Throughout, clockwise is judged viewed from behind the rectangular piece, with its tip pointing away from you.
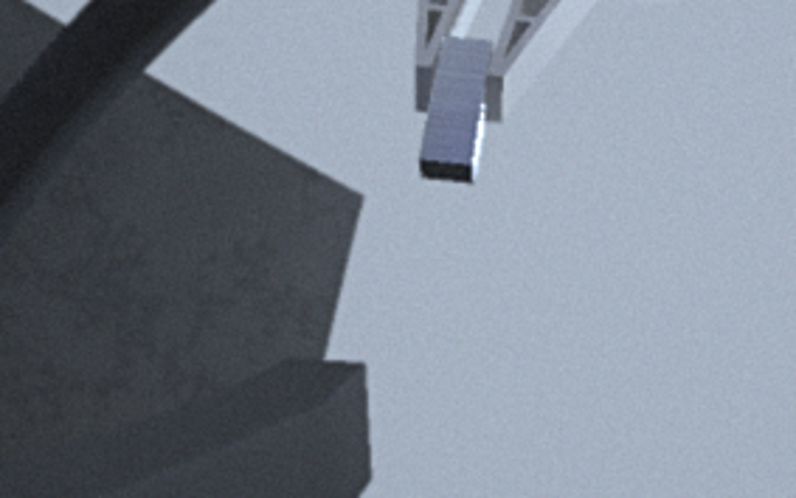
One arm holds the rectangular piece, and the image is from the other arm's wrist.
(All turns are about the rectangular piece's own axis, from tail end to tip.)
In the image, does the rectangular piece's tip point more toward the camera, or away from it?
toward
